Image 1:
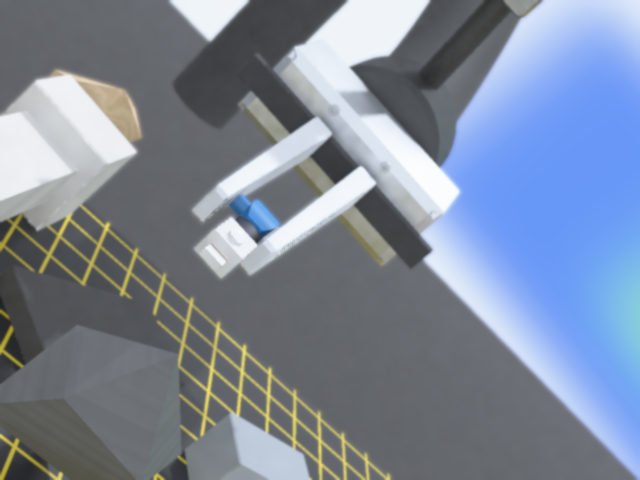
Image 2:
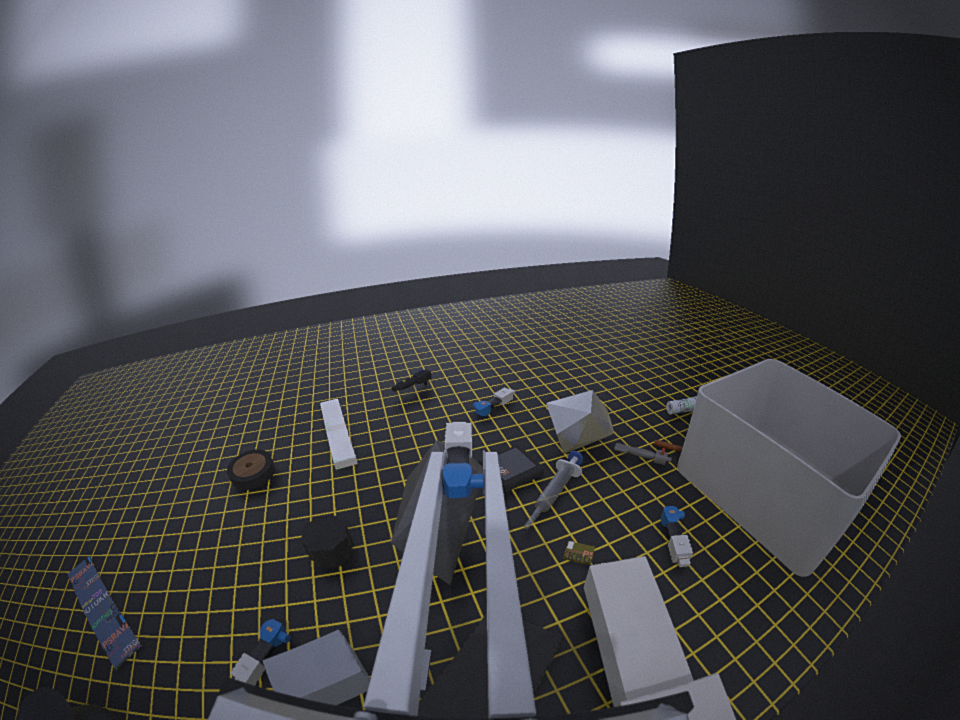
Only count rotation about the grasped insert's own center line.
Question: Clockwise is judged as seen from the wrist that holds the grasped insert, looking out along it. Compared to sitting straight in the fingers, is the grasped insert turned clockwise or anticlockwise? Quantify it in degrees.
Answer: 0 degrees
